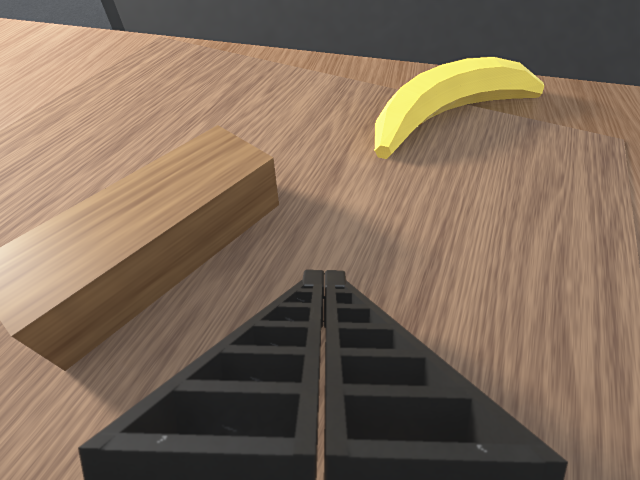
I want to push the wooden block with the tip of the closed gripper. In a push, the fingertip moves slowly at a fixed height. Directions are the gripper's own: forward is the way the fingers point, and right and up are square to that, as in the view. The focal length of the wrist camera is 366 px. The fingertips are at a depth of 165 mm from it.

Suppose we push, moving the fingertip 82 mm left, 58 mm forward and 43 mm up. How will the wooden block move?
It slides, and turns counterclockwise by about 25° (seen from above).
